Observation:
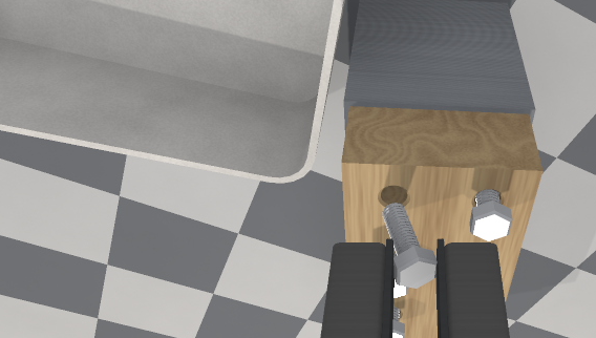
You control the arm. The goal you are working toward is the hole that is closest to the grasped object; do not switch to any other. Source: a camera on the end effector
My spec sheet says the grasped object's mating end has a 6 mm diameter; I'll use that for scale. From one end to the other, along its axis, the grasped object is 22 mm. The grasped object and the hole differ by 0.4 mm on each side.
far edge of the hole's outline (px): (393,207)
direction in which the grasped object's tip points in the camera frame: [-0.28, -0.68, 0.68]
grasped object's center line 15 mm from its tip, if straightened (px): (391,256)
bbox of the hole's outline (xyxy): [380, 187, 407, 207]
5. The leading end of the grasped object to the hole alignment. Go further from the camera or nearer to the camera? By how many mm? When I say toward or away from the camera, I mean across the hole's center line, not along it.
3 mm nearer
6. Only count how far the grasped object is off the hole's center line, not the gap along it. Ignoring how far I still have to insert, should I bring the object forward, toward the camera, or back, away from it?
I should bring it forward.
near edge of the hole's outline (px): (394,187)
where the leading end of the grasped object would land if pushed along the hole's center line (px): (393,205)
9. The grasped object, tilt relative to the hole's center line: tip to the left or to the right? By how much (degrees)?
16 degrees left
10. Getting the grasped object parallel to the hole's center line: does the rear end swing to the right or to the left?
left
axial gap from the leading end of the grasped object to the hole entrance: 2 mm
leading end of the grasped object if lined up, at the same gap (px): (393,203)
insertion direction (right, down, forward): [0.00, -0.72, 0.69]
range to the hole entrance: 13.9 cm
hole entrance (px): (394,197)
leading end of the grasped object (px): (393,211)
